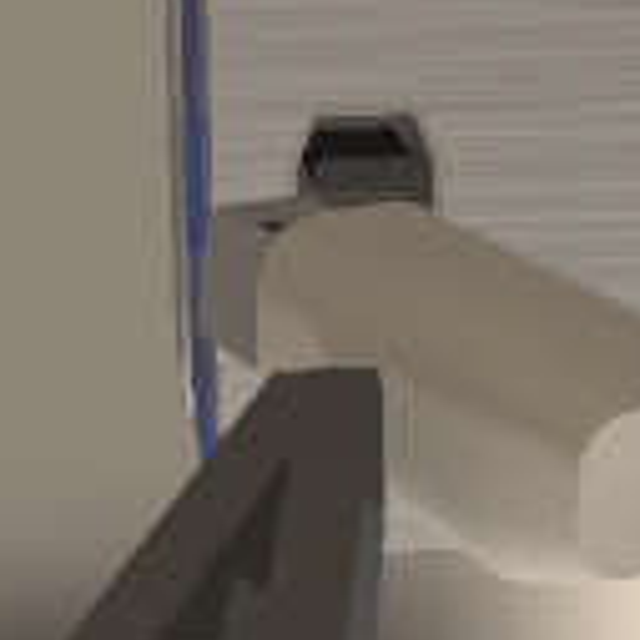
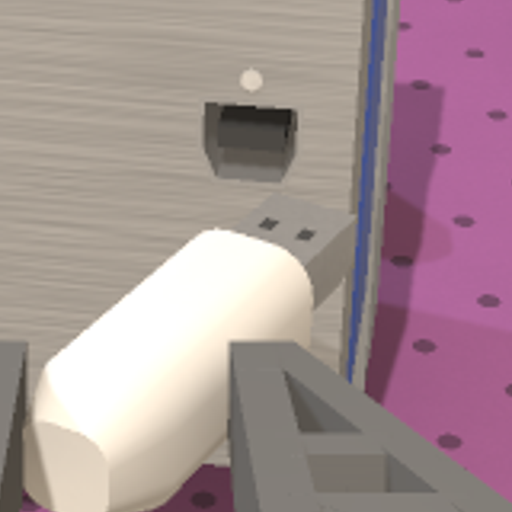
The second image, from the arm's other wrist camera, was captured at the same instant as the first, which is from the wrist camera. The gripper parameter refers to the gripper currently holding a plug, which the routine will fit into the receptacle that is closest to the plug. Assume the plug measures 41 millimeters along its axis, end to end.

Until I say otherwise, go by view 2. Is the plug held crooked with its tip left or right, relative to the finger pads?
right
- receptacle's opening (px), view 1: [366, 177]
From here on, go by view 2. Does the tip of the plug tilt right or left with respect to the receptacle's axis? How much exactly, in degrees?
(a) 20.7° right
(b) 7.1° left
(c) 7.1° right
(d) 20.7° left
a
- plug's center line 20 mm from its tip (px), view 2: [203, 342]
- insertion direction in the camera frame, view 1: [-0.17, -0.32, 0.93]
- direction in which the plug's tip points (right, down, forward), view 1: [-0.51, -0.32, 0.80]
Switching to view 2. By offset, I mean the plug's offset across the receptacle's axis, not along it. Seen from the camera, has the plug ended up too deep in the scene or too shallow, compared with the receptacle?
Too shallow
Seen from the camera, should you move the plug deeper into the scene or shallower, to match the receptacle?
Deeper
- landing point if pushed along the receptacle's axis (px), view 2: [333, 140]
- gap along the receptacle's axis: 18 mm
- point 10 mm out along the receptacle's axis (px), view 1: [383, 209]
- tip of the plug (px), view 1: [261, 261]
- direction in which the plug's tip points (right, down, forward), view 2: [0.51, -0.44, 0.74]
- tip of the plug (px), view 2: [314, 239]
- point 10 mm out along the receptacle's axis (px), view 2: [235, 197]
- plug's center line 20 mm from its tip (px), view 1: [425, 357]
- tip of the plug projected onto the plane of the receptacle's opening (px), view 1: [242, 198]
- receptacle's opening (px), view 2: [249, 143]
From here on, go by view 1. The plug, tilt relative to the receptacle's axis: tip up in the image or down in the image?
up
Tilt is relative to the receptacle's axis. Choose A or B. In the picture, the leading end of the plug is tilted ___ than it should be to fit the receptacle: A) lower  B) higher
B
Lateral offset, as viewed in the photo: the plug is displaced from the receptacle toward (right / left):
Left
